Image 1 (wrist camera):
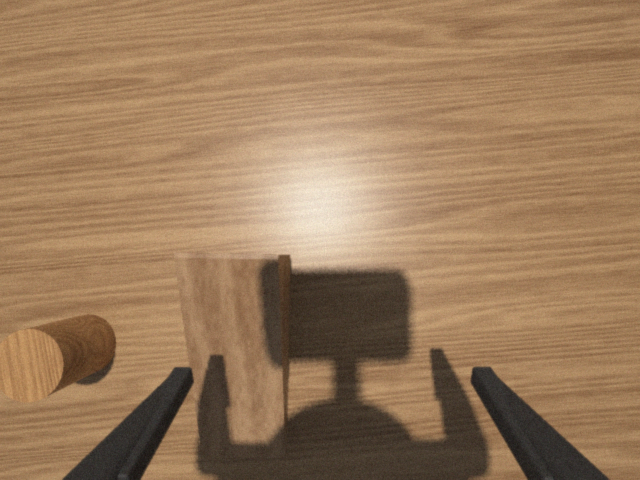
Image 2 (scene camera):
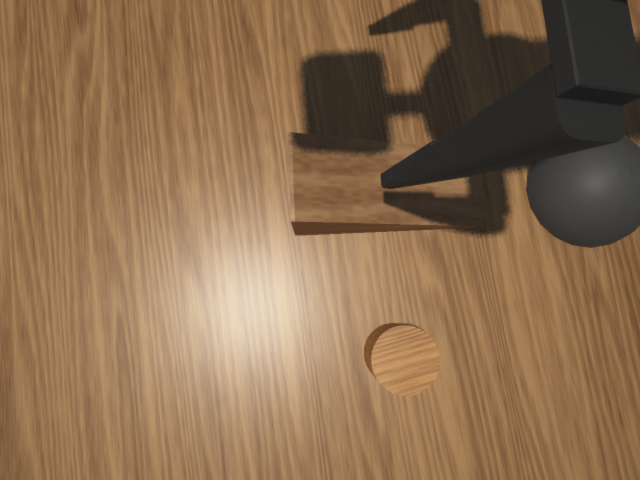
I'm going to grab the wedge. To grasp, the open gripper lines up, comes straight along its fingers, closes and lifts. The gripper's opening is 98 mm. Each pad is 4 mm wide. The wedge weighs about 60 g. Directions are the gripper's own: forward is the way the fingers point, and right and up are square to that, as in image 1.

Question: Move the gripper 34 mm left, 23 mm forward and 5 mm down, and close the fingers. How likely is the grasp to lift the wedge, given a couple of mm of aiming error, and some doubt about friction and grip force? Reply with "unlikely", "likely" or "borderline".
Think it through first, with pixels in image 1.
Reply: Open fingertips: [138, 348] and [365, 347]
Their height above the table: 33 mm
Way in: clear.
Between the pads: nothing. They close 6 mm short of it.
Answer: unlikely

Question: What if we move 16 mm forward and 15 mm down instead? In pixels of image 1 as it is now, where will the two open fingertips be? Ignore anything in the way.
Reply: [213, 376] and [450, 376]

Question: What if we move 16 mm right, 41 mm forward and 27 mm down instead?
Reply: [264, 361] and [461, 361]

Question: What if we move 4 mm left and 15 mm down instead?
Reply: [188, 408] and [453, 408]
